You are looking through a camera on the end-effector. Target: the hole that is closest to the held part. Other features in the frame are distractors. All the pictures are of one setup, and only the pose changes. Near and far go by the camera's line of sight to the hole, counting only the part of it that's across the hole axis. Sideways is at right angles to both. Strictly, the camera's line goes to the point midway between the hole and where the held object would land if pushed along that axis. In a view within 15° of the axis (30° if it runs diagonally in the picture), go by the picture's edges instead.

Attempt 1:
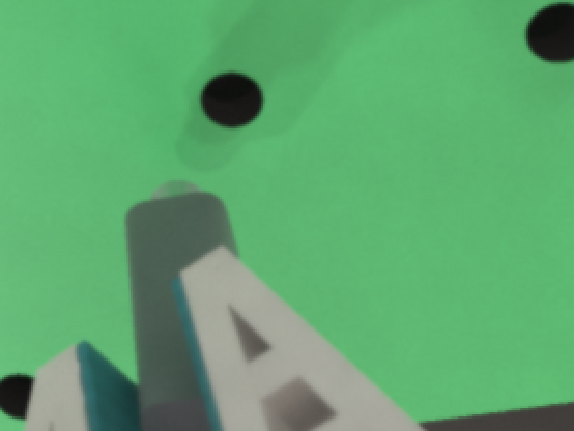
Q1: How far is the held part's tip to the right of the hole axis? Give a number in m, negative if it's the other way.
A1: -0.008

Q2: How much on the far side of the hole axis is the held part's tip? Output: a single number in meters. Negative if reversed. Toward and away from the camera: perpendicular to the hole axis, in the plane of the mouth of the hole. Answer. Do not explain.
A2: 0.010

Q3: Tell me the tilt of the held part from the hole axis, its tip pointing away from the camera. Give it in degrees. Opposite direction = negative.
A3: 5
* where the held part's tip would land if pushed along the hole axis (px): (176, 178)

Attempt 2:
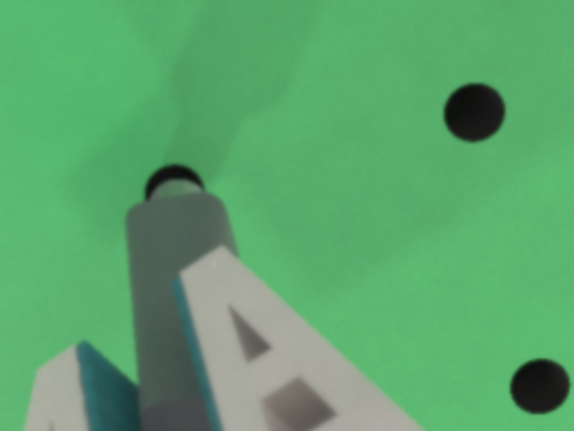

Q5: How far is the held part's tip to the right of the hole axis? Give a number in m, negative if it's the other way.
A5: 0.000

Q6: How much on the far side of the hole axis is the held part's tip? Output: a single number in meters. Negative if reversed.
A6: 0.000
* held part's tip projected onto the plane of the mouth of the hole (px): (173, 194)

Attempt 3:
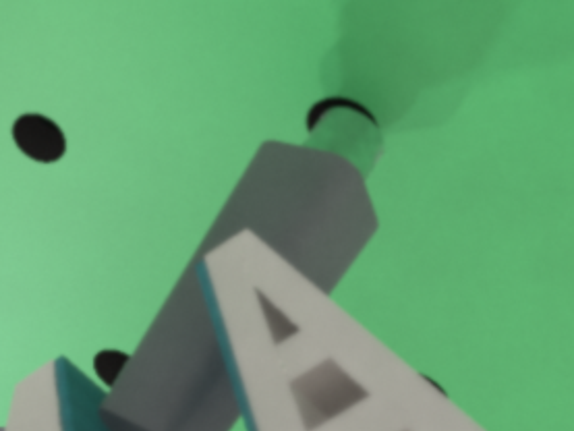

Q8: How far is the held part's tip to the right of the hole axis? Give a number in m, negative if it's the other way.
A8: 0.001

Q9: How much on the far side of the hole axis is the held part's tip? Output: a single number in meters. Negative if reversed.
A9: -0.001

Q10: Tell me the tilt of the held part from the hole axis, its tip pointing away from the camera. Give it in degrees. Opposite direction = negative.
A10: -16
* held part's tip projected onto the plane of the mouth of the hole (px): (356, 120)

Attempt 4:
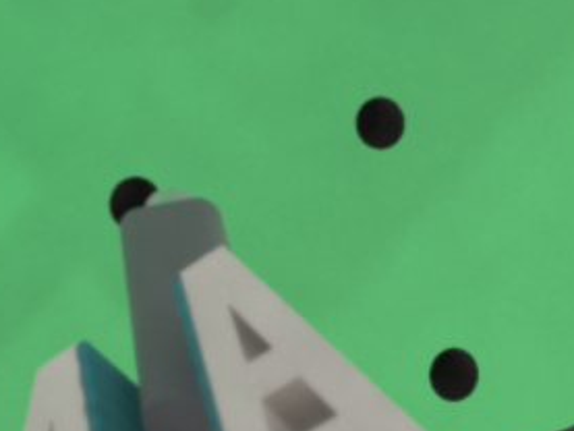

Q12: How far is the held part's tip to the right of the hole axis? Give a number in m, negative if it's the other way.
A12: -0.001

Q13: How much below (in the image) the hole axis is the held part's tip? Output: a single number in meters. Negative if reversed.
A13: -0.003

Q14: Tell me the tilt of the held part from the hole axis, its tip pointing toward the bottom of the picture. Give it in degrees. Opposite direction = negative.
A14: -11
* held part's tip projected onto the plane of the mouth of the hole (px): (126, 179)

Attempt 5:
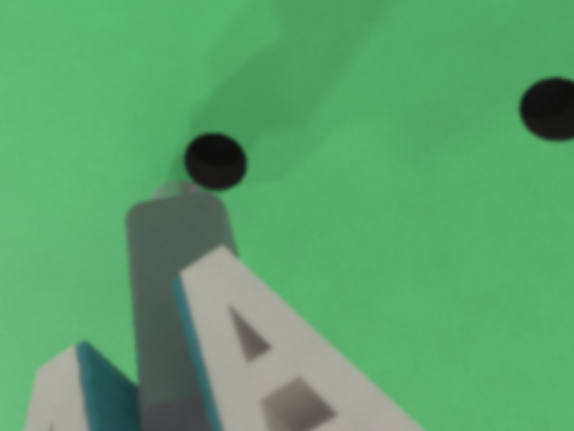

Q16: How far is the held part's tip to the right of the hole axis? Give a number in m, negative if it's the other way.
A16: -0.004

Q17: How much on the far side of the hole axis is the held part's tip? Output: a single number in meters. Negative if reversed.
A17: 0.005
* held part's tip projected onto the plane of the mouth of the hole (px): (181, 194)

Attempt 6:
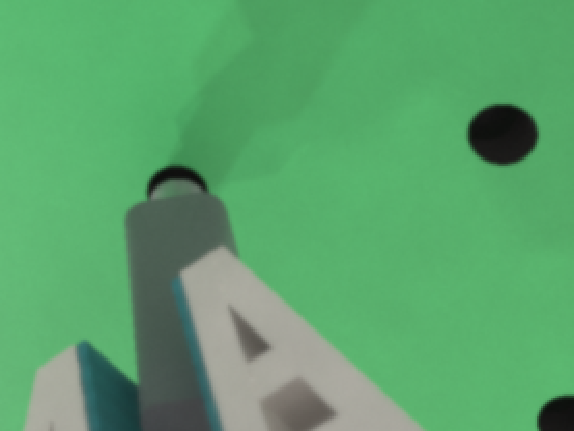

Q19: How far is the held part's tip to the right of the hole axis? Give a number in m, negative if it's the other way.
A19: 0.000

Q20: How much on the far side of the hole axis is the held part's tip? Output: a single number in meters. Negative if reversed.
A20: 0.000

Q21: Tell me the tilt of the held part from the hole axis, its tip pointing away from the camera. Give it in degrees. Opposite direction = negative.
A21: 0
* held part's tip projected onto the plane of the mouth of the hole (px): (178, 195)

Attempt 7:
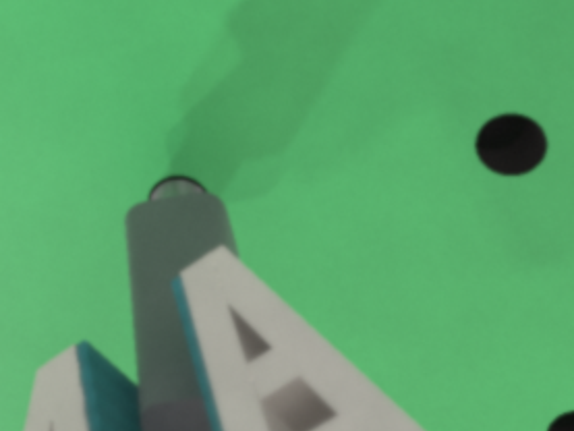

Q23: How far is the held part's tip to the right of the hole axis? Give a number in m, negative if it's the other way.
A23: 0.000

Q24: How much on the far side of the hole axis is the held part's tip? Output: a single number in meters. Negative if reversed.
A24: 0.000

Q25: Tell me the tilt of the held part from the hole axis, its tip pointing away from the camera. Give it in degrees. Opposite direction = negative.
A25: 0
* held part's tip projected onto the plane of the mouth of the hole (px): (179, 204)

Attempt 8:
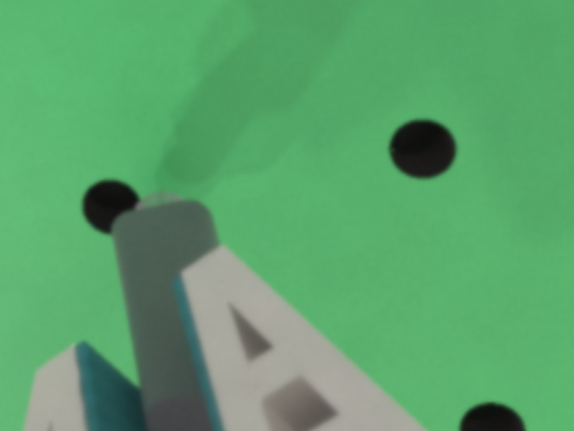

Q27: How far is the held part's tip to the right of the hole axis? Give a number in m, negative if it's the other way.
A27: 0.006

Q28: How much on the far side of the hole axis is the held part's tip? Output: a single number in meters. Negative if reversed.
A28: -0.001

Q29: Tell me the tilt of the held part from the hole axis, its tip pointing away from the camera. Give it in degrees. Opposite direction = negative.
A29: 2
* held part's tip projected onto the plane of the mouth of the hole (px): (162, 201)
